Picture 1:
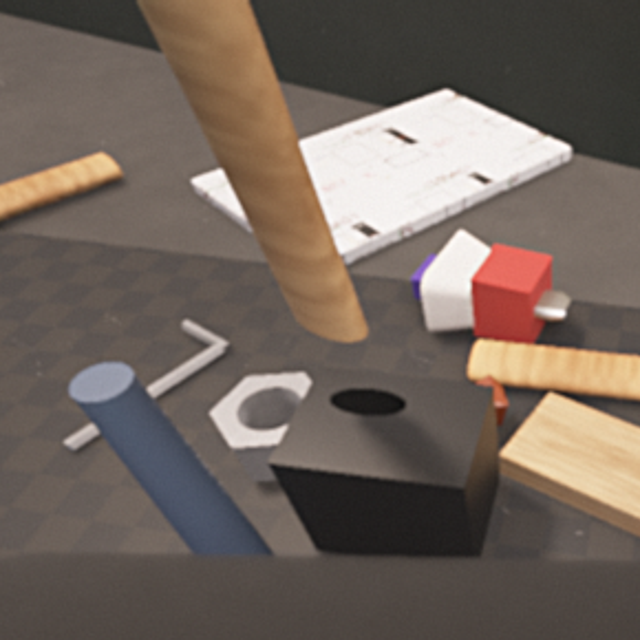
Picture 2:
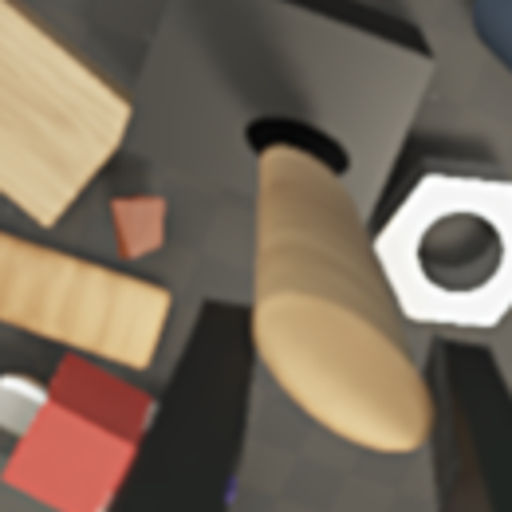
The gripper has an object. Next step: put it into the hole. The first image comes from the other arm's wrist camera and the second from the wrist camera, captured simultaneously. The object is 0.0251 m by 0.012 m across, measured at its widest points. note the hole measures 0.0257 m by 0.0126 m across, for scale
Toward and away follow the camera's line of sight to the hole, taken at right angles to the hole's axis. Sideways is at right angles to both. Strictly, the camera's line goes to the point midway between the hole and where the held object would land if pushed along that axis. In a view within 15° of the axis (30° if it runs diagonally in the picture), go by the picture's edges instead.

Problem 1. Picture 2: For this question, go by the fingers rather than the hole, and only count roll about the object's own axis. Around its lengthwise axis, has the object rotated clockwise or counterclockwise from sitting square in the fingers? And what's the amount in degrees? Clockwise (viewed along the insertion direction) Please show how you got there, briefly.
Across its tip, its midline runs from (294, 210) to (326, 175)
Square in the fingers, that would run from (306, 215) to (314, 170)
So it's rolled about 32° clockwise
Answer: Clockwise, 32°
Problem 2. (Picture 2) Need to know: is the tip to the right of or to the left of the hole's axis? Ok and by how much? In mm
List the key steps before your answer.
Tip at (310, 193), hole at (297, 147)
Gap along the axis ≈ 29.3 mm
Pushed straight in, it lands at (313, 153)
Its miss has a component of 16.1 px right
Scale that way ≈ 4.43 px/mm
Offset = 16.1 / 4.43 = 3.6 mm
Answer: Right, 3.6 mm
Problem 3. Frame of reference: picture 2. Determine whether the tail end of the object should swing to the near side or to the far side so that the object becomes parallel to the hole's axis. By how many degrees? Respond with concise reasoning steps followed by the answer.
Tip at (310, 193)
50 mm back along its center line: (322, 254)
If it were straight, that would be at (304, 288)
The difference has a component of 34.5 px to the near side
At about 5.82 px/mm, that's 34.5 / 5.82 = 5.9 mm
Its tail end leans asin(5.9 / 50) = 7° that way, so its tip points to the far side
Answer: Far side, 7°
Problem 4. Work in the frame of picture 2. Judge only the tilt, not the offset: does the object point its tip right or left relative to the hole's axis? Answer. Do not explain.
Left
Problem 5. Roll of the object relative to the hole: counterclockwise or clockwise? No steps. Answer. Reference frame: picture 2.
Clockwise
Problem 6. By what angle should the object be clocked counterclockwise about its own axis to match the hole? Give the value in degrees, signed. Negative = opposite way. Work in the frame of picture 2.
21
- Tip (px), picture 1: (331, 324)
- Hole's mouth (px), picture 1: (368, 401)
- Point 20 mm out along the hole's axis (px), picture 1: (352, 351)
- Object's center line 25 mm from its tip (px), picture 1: (298, 246)
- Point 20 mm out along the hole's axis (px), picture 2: (294, 173)
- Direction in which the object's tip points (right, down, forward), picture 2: [-0.07, -0.33, 0.94]
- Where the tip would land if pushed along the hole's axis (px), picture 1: (356, 400)
